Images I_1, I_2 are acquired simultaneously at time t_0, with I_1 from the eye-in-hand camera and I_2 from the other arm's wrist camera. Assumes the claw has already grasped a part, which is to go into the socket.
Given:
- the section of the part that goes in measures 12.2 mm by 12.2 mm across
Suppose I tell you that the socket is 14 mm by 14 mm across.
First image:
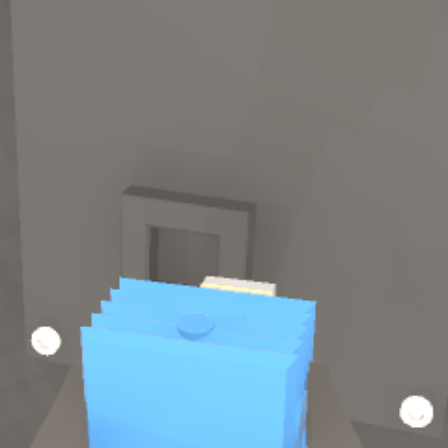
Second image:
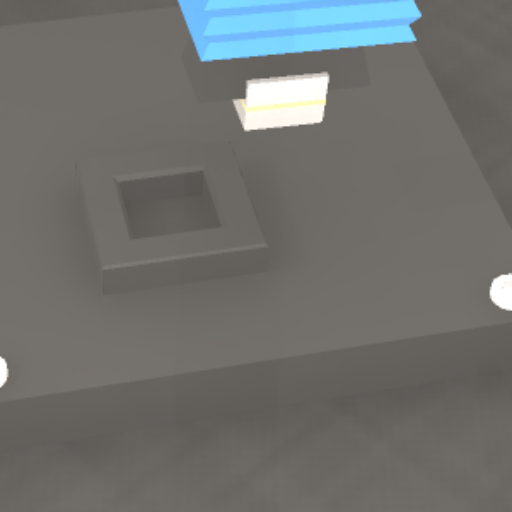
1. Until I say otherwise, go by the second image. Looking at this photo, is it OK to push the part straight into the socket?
No. Swing the part's tail end 3° left, pivoting on its leading end. Move the part 15.8 mm left and 4.7 mm closer to the camera. Then slide it straight in.
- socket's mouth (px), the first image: [181, 265]
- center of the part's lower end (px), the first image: [240, 309]
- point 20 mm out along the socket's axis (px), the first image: [145, 308]
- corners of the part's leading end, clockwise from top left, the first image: [209, 276], [274, 283], [271, 342], [208, 333]
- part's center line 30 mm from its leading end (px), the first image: [196, 402]
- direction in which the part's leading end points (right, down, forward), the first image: [0.23, -0.39, 0.89]
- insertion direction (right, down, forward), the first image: [0.27, -0.36, 0.89]
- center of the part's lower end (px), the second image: [272, 102]
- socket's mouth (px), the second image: [169, 200]
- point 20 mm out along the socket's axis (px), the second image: [167, 97]
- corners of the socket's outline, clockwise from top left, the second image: [118, 178], [202, 167], [221, 223], [133, 236]
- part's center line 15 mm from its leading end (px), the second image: [281, 18]
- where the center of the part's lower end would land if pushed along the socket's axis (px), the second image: [268, 183]
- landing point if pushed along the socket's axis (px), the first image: [262, 274]
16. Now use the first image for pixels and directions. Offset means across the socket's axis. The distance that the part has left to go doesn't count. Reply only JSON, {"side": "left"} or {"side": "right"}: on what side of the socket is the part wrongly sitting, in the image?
{"side": "right"}
